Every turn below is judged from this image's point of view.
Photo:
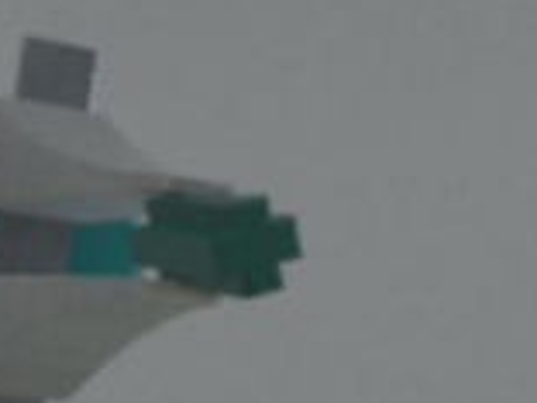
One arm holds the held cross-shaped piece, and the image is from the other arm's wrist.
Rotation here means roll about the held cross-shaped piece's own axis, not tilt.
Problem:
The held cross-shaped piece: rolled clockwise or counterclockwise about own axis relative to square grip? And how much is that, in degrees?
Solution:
Counterclockwise, 22°
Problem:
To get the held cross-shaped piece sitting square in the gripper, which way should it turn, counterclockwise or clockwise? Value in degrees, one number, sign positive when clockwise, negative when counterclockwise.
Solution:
22
